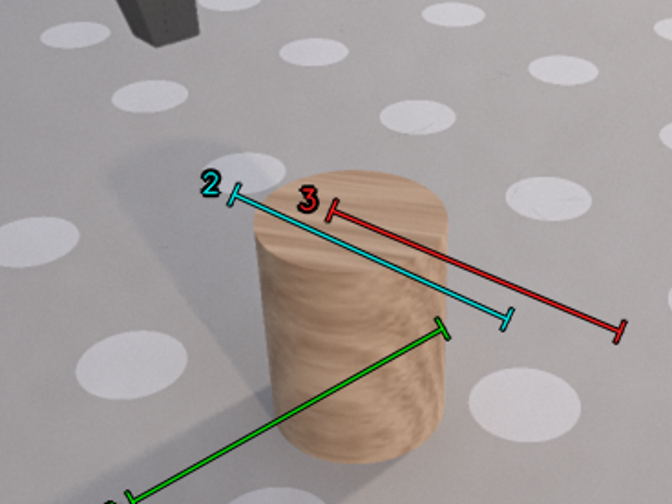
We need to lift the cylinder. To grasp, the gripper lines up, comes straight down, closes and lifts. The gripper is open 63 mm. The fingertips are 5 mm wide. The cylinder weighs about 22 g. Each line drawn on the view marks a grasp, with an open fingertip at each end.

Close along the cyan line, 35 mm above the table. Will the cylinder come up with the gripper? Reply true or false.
true
